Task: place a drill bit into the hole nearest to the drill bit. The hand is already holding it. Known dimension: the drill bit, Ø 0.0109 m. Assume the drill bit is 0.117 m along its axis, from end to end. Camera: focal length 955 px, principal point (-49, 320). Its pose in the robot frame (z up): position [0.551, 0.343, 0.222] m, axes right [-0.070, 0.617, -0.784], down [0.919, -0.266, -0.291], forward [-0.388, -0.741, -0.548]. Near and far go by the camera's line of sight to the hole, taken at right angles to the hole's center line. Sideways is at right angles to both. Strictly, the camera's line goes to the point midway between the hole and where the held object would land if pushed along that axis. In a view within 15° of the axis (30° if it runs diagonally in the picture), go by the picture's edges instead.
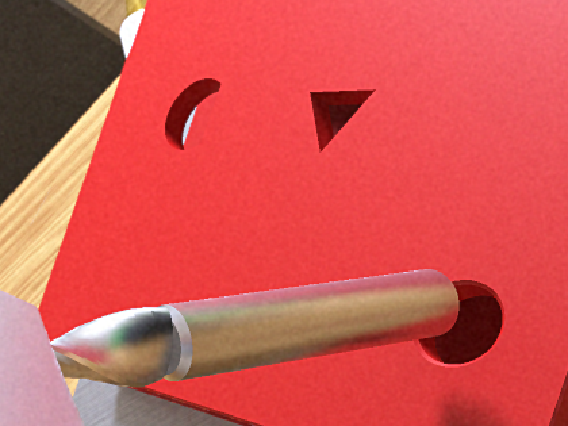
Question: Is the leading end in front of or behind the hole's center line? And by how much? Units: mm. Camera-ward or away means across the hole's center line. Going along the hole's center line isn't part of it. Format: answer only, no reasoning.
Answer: 0.0 mm
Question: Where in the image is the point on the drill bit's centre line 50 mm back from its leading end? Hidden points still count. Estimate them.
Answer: (177, 341)
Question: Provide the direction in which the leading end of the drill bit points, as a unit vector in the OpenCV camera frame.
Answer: [0.92, -0.12, 0.38]
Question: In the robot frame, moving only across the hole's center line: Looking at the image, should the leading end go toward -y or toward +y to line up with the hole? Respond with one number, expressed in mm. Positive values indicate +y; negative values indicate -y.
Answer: -0.8
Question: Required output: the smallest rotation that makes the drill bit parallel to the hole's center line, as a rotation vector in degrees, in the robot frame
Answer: [-19, -19, 0]
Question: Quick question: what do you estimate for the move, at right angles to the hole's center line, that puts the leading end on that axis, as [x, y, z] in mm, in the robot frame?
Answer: [0.7, -0.8, 0.0]
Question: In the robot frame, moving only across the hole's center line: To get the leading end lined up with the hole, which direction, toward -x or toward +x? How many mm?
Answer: +x, 0.7 mm
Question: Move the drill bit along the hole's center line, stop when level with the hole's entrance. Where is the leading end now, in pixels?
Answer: (460, 317)
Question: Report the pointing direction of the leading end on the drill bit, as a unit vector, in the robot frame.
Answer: [-0.32, 0.31, -0.89]
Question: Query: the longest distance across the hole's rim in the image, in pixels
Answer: 89 px
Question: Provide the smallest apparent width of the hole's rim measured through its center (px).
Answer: 76 px
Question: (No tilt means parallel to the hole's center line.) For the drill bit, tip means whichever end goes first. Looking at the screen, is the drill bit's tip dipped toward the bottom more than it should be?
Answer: No
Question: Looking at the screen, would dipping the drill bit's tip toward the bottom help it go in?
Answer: Yes
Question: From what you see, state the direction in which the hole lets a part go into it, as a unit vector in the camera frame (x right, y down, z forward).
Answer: [0.78, 0.29, 0.55]
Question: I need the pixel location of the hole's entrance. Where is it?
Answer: (456, 323)
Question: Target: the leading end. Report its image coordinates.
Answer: (434, 302)
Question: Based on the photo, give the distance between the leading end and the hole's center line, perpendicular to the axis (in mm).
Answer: 1.1 mm
